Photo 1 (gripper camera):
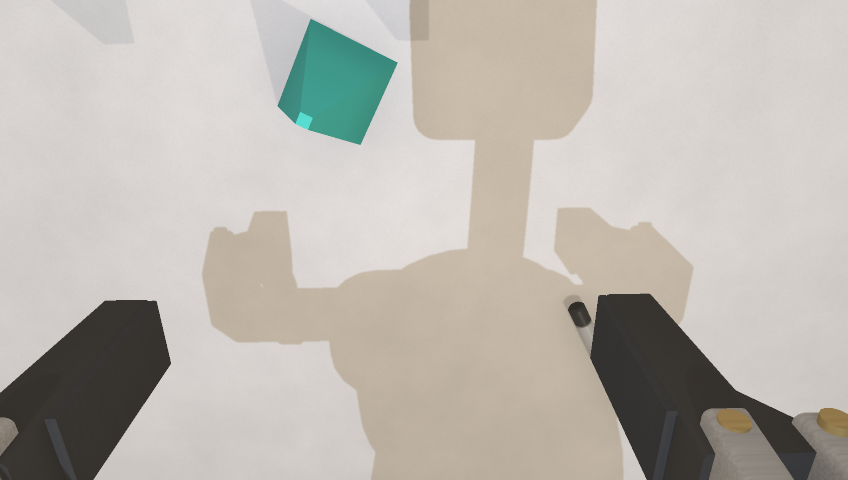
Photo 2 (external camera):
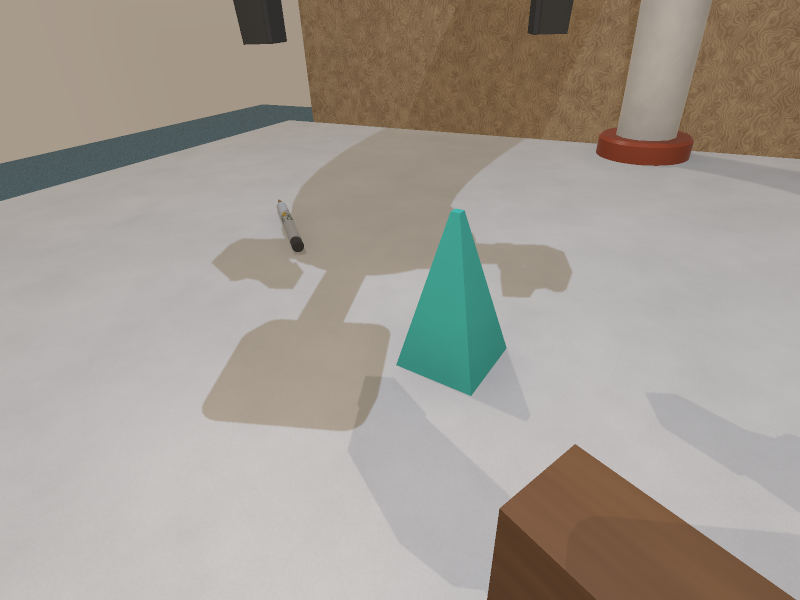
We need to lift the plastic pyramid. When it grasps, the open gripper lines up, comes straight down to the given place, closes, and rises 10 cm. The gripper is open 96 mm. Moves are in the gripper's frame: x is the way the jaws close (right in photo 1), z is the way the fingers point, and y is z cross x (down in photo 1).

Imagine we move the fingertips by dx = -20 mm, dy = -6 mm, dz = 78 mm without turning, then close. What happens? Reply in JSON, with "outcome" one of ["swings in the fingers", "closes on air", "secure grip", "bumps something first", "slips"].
{"outcome": "closes on air"}

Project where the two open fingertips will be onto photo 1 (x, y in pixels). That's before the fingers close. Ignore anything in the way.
(198, 192) and (475, 189)

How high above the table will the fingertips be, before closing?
47 mm
